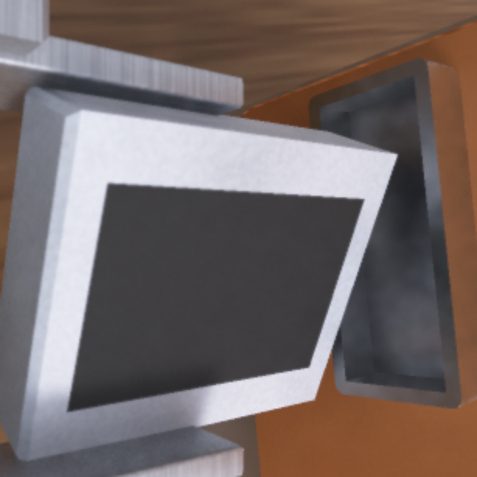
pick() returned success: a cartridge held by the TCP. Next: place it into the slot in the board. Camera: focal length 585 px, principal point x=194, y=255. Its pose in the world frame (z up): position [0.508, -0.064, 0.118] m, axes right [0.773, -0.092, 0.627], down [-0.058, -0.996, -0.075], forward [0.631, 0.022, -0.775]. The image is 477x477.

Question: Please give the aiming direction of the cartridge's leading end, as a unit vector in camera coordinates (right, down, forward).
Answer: [0.81, -0.02, 0.59]

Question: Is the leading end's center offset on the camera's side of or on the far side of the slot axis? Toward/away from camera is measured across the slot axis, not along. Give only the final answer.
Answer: Far side

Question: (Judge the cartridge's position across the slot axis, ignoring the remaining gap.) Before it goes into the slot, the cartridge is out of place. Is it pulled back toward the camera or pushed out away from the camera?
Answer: Pushed out

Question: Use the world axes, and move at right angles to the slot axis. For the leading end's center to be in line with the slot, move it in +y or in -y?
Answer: +y

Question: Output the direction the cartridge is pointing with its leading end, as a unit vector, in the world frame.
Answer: [1.00, -0.05, 0.06]

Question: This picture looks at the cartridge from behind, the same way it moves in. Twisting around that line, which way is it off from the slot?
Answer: Clockwise.

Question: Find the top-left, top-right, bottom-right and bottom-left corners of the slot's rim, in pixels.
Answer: x=319, y=107, x=414, y=75, x=446, y=392, x=345, y=381

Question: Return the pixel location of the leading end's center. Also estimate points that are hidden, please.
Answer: x=325, y=268

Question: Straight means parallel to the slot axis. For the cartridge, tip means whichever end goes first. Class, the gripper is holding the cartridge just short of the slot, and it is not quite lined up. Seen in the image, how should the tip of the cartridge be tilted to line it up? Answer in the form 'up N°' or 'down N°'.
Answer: up 3°

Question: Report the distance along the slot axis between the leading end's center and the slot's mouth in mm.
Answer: 1.1 mm

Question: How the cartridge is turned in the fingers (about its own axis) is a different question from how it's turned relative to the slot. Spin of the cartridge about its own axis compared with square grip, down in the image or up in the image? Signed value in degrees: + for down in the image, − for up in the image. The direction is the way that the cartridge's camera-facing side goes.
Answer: +23

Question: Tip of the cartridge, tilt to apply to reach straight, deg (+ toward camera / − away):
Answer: -3°

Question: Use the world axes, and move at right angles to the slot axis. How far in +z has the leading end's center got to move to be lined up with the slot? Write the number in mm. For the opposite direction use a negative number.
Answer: +9.5

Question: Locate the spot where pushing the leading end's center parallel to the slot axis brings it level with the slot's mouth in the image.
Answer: x=329, y=267

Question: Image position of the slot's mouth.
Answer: x=377, y=238

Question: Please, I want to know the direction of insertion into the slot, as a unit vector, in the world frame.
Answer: [1.00, 0.00, 0.00]

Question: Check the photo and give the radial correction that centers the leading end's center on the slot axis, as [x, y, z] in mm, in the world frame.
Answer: [0.0, 3.9, 9.5]

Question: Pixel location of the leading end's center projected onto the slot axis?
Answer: x=373, y=239

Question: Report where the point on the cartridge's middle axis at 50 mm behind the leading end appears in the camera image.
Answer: x=29, y=280

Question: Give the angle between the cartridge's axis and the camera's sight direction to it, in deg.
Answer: 42°
